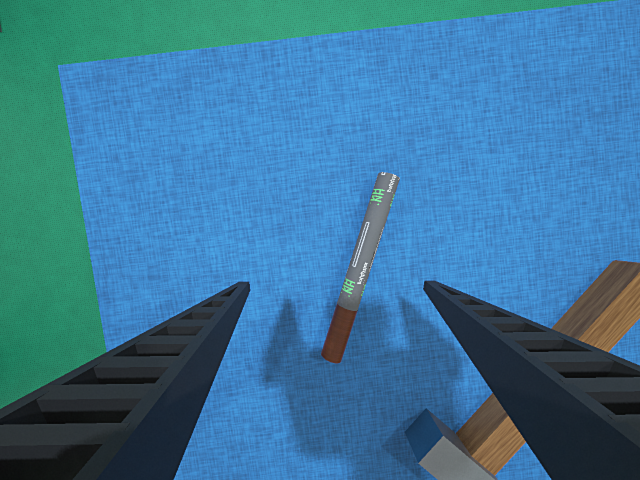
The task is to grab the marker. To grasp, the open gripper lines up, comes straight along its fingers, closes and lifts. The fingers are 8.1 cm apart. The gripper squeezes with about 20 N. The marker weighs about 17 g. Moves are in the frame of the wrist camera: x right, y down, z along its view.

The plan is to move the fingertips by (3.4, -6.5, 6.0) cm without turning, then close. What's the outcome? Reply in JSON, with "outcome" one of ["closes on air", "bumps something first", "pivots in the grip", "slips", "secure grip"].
{"outcome": "slips"}

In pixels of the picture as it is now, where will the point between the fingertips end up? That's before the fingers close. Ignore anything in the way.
(378, 178)

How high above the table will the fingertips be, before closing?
1.1 cm

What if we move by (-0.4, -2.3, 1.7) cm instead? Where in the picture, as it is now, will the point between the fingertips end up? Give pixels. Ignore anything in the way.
(327, 236)

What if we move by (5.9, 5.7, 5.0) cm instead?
(420, 356)

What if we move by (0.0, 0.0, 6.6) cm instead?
(330, 268)

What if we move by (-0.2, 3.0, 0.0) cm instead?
(332, 350)
